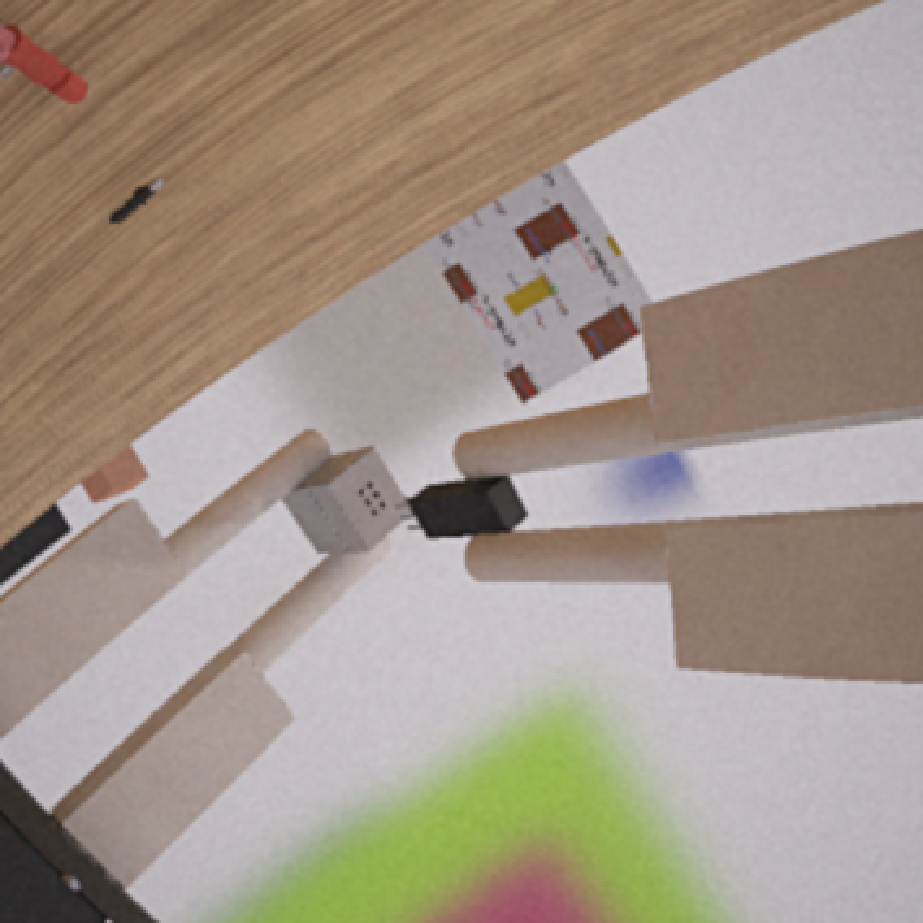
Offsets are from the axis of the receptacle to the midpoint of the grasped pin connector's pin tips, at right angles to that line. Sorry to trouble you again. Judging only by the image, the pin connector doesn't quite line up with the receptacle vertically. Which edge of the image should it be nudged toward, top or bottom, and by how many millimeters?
Top, 4 mm
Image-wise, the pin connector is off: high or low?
Low
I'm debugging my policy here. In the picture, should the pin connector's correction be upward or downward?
Upward
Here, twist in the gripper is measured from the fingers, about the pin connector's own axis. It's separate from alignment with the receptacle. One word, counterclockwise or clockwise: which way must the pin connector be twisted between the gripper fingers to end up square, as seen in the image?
clockwise
